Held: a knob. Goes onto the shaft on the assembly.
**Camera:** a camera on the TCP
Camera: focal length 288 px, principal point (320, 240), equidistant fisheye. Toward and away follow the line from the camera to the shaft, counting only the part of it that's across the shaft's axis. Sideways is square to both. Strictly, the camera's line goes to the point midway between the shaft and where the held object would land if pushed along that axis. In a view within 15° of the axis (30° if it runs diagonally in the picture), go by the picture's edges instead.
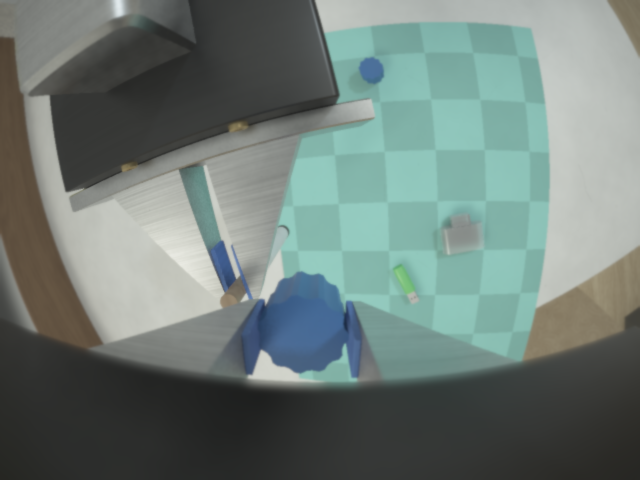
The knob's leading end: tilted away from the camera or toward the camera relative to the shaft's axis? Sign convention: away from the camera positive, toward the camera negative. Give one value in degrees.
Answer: 0

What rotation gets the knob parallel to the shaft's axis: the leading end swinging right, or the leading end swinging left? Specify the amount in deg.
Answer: 0 degrees

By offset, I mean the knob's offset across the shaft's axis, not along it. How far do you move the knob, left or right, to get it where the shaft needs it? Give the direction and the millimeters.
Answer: 21 mm left

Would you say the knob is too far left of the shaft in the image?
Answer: No
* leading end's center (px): (305, 306)
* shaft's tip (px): (228, 302)
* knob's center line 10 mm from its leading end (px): (304, 322)
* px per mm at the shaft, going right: 3.4
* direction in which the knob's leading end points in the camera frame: [0.00, -0.18, 0.98]

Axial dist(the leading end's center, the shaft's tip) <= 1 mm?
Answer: yes
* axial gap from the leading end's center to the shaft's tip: 0 mm
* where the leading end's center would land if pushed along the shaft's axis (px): (306, 306)
